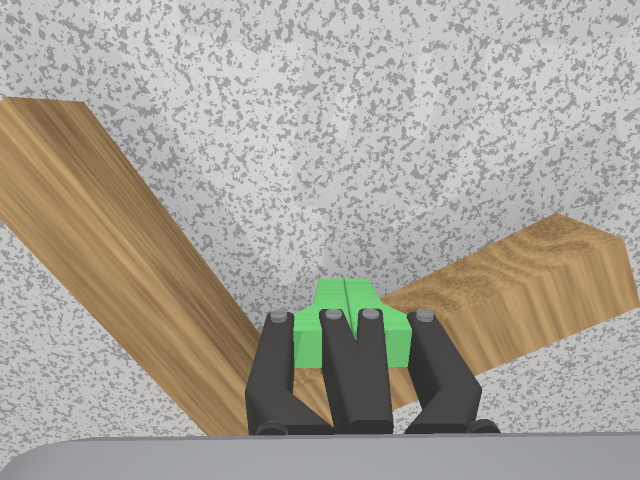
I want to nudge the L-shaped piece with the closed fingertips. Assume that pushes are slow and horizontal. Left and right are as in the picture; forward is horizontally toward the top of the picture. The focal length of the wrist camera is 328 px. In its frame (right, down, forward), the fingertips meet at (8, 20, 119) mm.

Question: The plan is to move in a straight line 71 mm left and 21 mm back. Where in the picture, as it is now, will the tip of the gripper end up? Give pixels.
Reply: (156, 343)

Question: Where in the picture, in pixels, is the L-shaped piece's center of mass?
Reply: (294, 317)

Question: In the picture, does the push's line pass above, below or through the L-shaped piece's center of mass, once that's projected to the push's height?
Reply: Through it

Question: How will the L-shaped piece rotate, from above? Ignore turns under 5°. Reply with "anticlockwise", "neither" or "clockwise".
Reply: neither

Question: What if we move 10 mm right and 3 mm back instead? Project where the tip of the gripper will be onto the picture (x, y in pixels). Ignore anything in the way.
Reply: (369, 301)

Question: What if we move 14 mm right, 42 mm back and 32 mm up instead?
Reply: (393, 461)
